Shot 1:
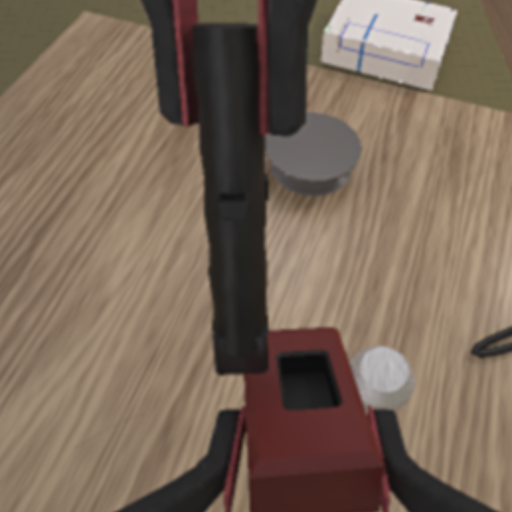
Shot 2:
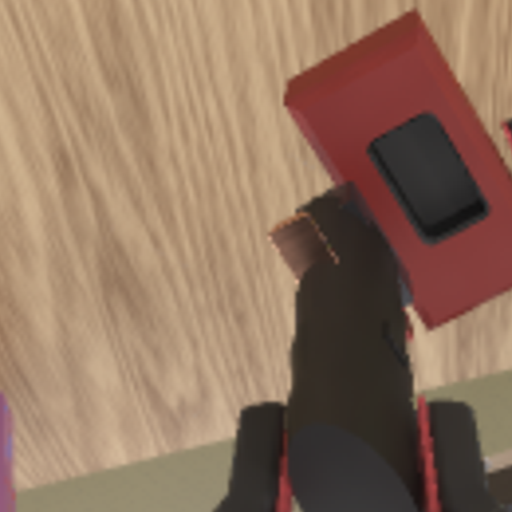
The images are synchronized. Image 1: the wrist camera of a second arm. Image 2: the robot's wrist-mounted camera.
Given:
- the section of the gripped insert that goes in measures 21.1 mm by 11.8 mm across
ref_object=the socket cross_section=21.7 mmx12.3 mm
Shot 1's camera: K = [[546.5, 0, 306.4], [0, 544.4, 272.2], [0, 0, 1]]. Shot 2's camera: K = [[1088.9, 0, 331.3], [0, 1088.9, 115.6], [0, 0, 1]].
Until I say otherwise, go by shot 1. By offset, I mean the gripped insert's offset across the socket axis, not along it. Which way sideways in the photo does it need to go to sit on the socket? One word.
right
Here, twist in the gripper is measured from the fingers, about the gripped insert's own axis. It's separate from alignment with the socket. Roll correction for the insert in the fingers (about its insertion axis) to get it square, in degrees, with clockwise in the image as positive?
28°
